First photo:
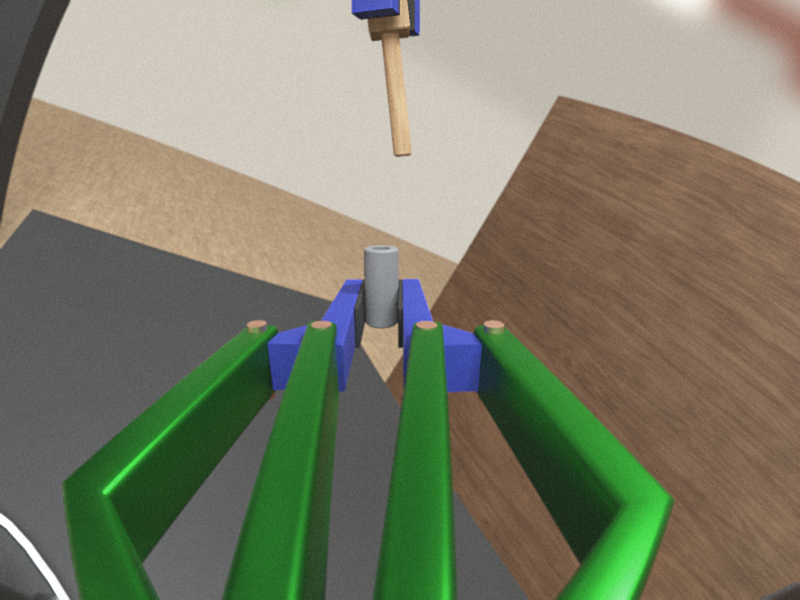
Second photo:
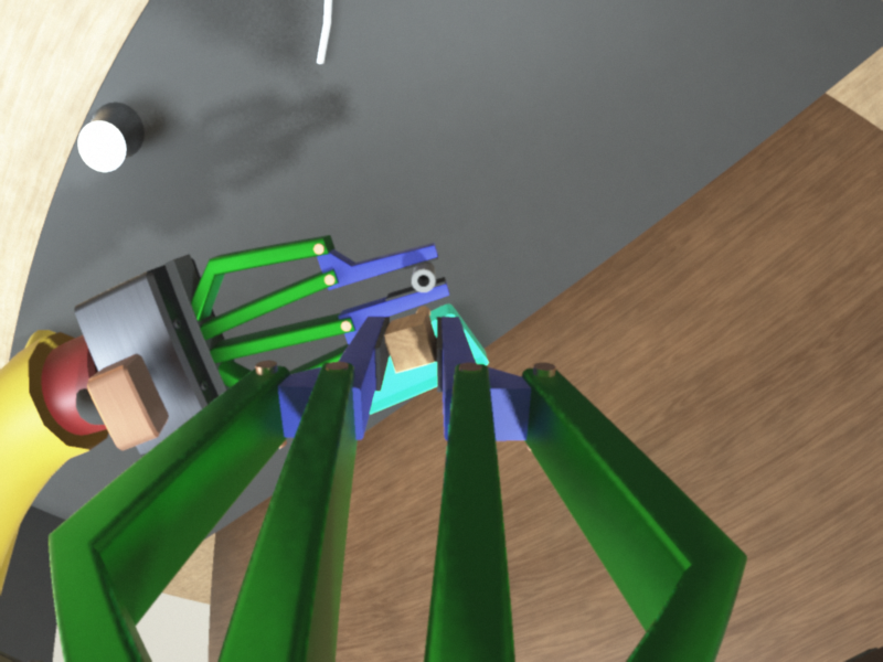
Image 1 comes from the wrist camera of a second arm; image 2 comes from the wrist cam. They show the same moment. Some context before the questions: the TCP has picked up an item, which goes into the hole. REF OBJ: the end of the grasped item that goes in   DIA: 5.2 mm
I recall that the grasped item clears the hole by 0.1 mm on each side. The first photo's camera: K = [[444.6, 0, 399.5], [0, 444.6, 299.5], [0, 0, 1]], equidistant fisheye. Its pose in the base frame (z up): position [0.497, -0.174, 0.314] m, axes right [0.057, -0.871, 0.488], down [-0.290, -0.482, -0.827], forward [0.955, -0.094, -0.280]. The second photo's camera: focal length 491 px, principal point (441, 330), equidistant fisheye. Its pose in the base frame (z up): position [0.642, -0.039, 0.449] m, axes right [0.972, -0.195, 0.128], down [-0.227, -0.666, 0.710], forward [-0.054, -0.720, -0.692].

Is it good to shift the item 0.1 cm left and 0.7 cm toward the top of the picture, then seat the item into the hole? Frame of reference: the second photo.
Not yet. Tilt the item's tail end 3° right and 5° toward the bottom of the picture, pivoting on its tip. Then make that move, and guide it straight in.
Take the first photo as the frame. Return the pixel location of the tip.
(402, 156)
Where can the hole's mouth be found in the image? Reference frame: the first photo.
(380, 248)
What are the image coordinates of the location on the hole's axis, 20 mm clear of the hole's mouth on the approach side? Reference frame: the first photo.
(380, 182)
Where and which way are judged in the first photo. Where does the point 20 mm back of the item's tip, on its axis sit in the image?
(395, 89)
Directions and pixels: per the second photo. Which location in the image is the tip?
(423, 312)
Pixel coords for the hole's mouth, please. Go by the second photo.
(423, 280)
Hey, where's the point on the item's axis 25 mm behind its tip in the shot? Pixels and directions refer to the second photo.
(418, 325)
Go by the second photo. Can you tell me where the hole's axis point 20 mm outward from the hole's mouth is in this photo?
(422, 290)
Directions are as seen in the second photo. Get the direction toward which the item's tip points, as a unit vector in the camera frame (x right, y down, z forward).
[0.03, -0.21, 0.98]
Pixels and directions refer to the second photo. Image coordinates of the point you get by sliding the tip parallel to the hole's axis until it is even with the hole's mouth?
(425, 296)
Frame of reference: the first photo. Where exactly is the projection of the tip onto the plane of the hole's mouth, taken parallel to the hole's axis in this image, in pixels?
(402, 249)
